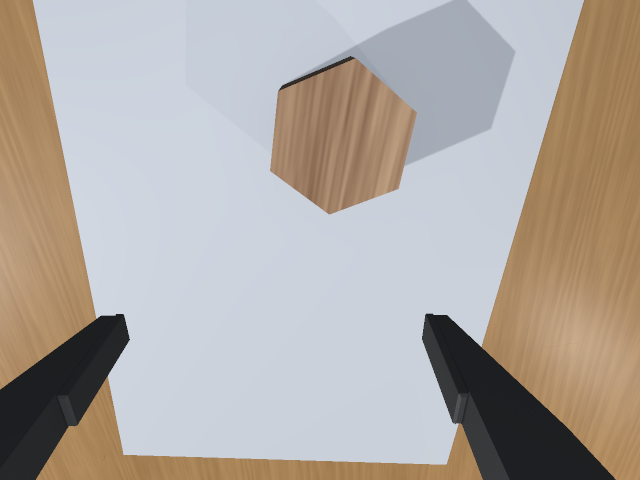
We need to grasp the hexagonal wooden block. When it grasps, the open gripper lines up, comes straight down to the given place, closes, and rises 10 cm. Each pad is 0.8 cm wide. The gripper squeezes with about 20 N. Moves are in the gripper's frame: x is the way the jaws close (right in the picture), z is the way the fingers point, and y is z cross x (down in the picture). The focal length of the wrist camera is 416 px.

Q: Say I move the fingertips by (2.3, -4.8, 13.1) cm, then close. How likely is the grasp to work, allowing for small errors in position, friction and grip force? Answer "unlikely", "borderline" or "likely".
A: borderline

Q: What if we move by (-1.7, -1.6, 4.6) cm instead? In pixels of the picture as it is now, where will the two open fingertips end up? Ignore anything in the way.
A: (123, 202) and (347, 203)

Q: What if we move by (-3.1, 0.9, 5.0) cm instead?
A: (102, 262) and (306, 262)
